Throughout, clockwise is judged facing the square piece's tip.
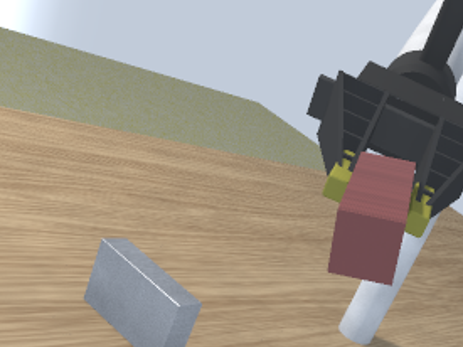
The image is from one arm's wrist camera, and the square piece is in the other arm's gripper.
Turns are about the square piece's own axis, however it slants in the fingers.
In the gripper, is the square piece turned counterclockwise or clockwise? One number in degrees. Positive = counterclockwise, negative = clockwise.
+11.9
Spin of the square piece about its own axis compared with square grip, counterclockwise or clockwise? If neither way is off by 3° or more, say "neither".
counterclockwise
